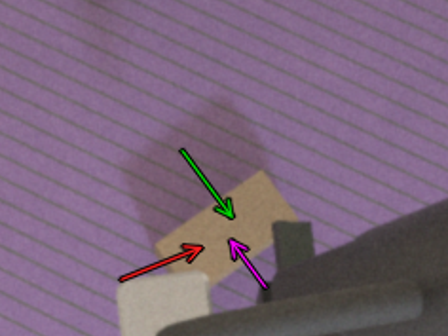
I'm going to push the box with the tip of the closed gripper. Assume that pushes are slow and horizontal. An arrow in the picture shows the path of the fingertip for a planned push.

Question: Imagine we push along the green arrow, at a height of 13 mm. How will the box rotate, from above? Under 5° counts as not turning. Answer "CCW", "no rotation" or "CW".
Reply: CW
